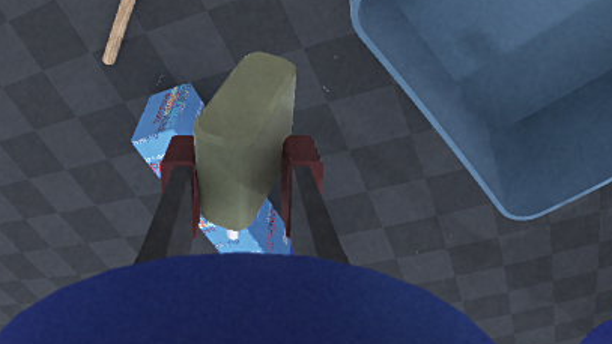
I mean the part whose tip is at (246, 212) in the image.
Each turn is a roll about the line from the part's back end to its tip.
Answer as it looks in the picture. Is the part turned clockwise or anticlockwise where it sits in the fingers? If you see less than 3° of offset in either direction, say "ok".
clockwise
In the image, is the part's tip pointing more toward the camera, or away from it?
away
